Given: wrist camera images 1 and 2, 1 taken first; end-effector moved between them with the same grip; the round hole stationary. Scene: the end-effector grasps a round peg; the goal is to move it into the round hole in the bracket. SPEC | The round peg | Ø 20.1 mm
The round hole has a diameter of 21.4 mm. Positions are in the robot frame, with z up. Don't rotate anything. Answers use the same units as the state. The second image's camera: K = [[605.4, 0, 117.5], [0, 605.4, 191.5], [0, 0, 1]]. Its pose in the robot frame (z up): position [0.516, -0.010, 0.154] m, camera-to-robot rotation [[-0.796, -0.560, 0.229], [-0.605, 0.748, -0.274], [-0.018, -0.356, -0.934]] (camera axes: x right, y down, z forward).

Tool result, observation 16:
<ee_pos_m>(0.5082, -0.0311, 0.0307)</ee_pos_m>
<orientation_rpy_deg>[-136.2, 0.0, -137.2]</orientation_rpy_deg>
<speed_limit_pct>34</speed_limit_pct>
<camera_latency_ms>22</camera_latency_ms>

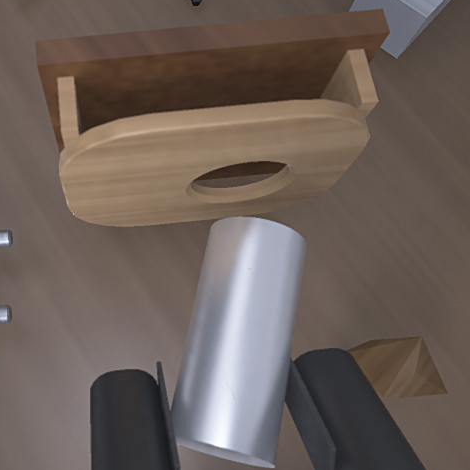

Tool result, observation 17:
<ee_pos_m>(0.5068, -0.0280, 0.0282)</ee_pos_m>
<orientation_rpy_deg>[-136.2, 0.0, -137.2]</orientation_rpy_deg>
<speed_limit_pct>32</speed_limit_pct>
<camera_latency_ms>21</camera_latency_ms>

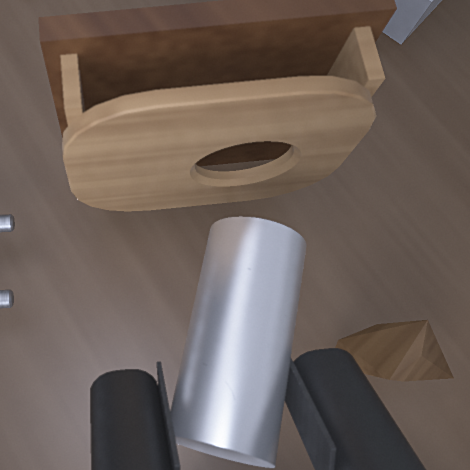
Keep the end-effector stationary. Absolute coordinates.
(0.5068, -0.0280, 0.0282)
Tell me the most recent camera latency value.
21 ms
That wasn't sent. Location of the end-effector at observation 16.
(0.5082, -0.0311, 0.0307)
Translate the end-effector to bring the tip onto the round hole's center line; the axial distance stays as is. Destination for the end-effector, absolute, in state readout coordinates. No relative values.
(0.5070, -0.0278, 0.0306)
